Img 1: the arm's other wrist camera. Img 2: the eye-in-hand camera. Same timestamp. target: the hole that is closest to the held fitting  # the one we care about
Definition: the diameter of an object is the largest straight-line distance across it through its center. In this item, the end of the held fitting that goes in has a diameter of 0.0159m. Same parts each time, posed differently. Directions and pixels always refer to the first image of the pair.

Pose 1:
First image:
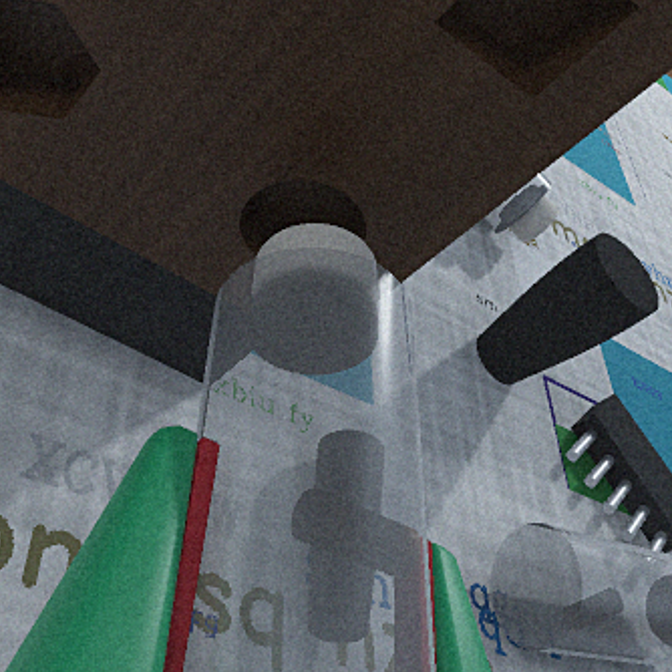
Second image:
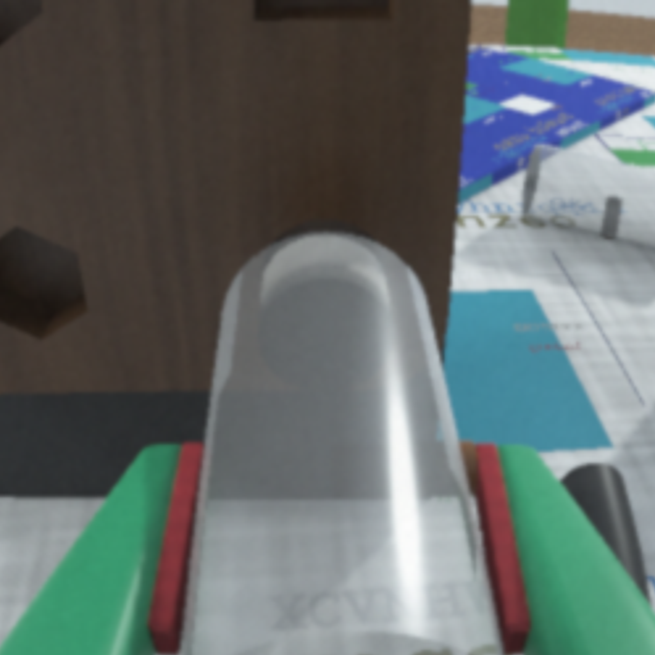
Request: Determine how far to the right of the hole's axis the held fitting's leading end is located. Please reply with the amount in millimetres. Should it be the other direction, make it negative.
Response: 2
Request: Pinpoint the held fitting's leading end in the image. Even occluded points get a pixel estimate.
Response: (316, 264)

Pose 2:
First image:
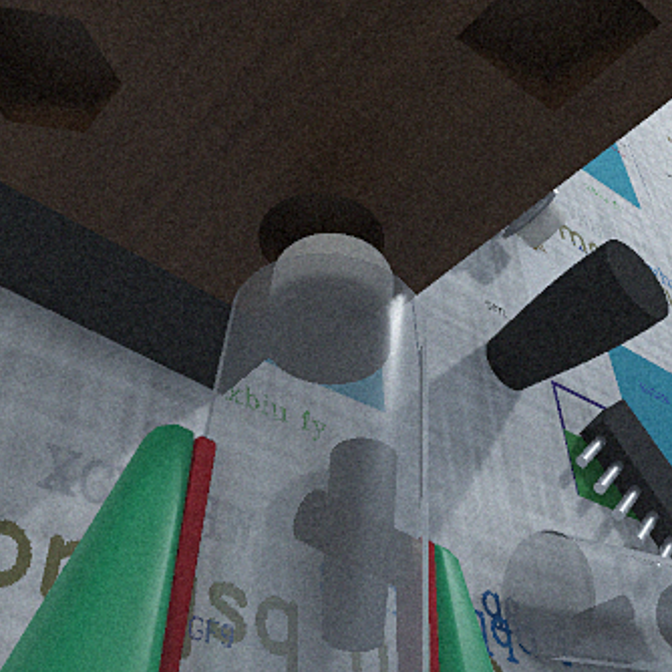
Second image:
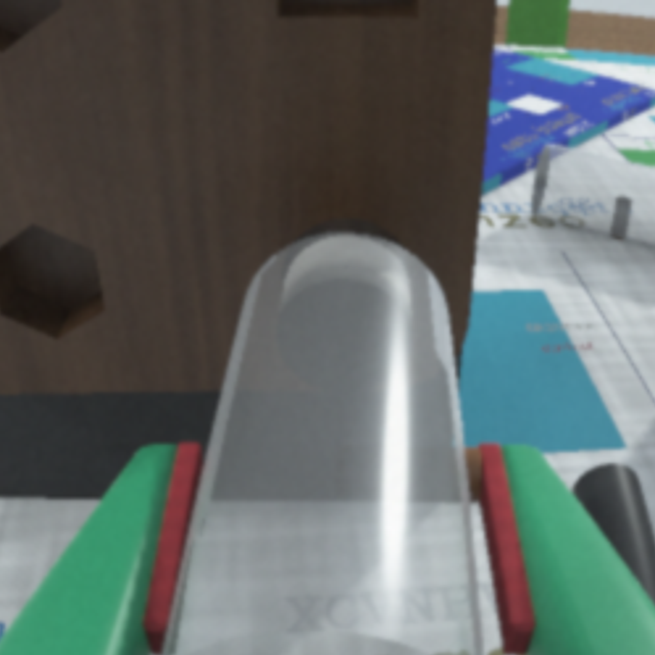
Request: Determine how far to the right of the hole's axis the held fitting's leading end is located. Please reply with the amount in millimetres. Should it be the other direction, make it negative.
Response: 2
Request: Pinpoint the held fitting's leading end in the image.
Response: (333, 275)

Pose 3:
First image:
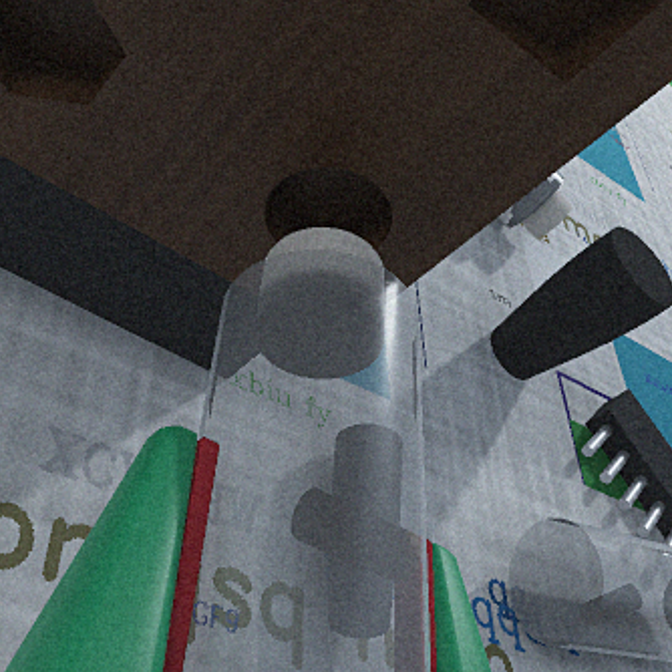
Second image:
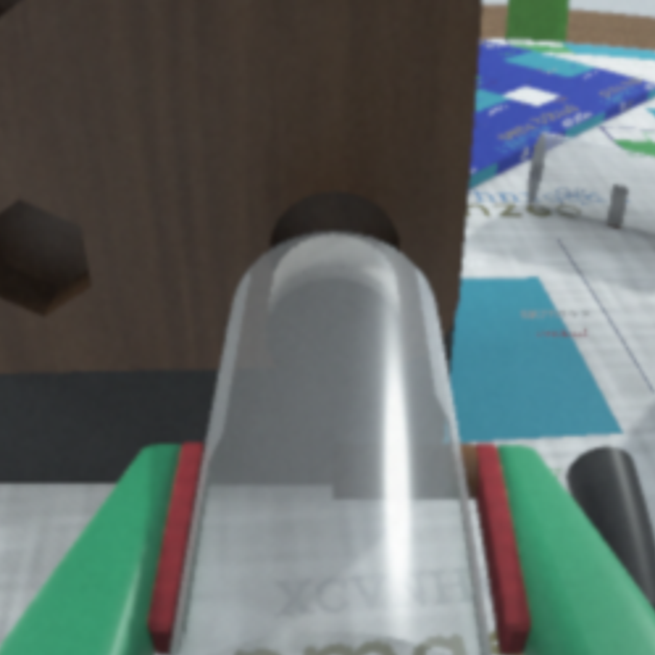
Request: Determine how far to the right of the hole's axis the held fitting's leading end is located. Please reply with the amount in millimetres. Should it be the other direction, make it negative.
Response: 0
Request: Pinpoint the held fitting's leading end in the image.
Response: (324, 269)

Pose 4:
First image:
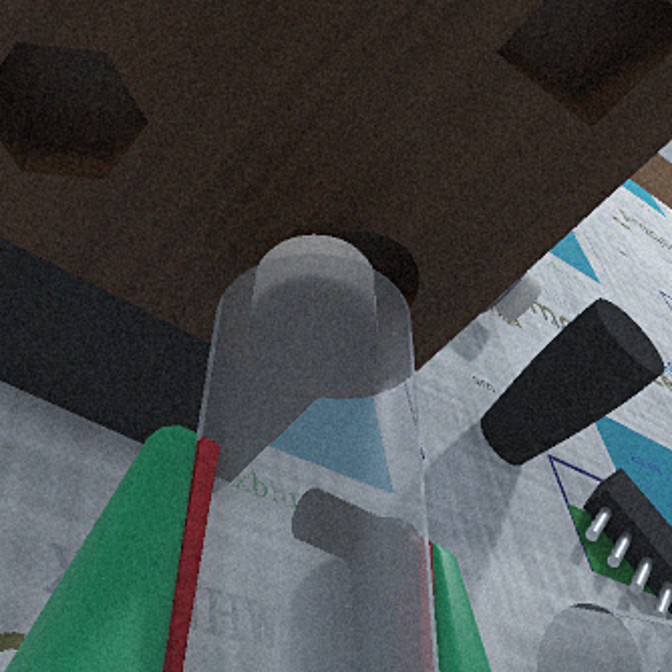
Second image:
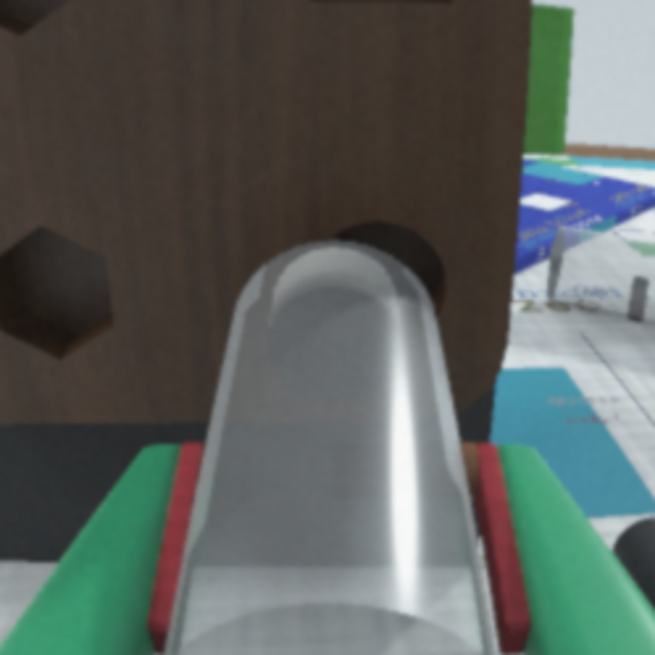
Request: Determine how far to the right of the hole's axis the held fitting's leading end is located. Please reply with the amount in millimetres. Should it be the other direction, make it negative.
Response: -5
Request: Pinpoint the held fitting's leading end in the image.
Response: (315, 277)

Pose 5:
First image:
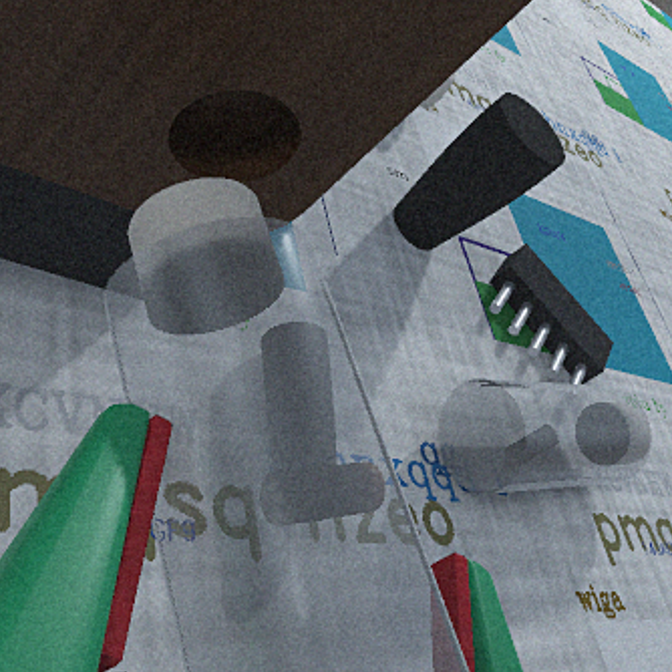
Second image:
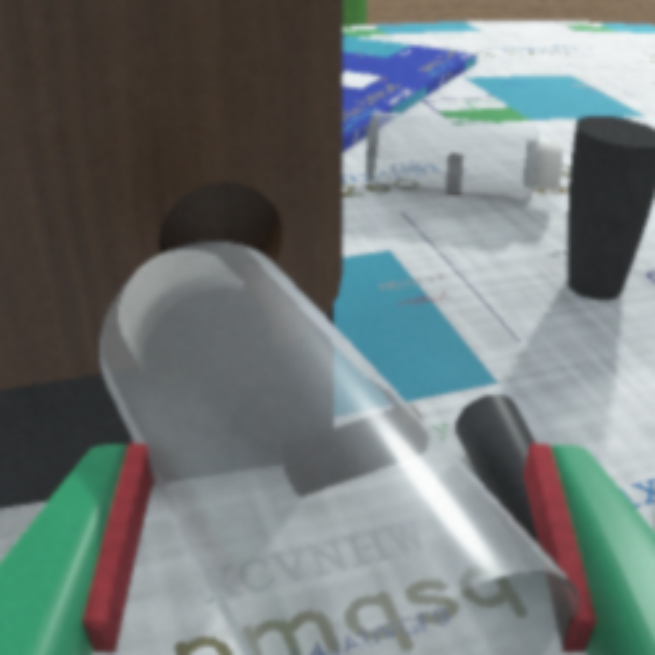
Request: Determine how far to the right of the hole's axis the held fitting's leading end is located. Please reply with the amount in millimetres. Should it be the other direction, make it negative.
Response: -6
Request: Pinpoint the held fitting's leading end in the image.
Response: (193, 215)

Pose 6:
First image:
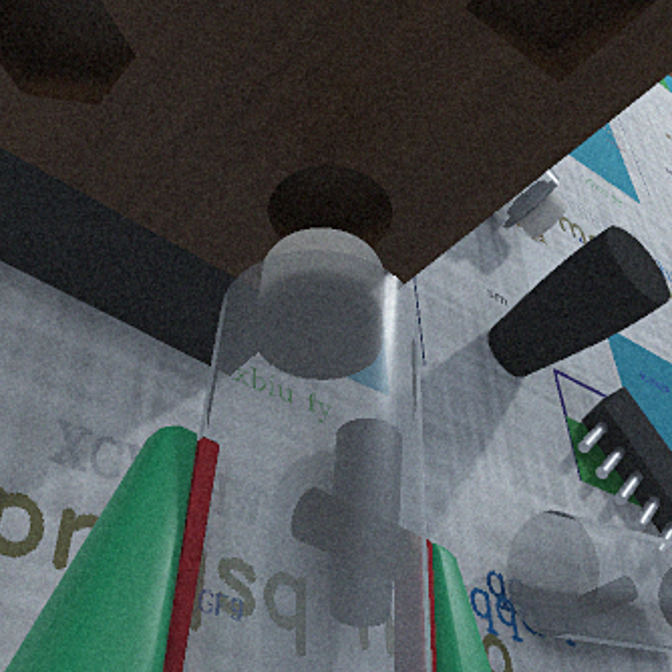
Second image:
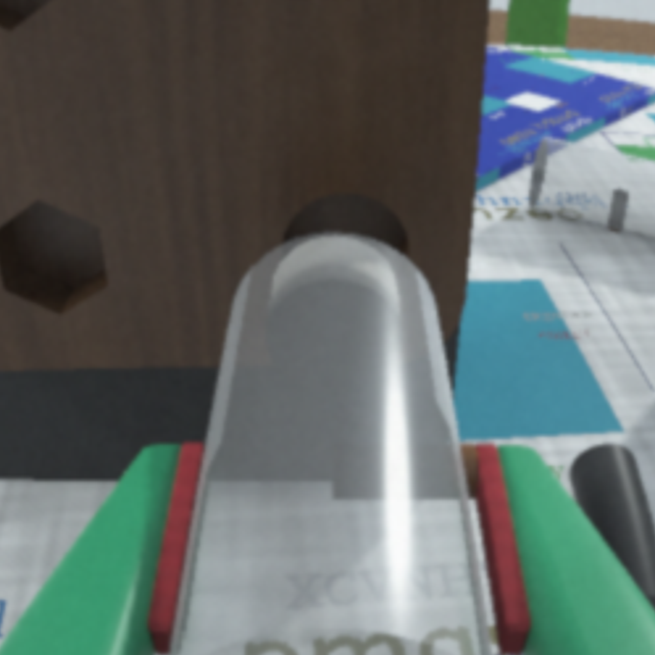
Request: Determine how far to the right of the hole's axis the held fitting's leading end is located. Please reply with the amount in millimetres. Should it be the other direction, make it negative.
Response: 0
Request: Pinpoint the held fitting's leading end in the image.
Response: (323, 270)
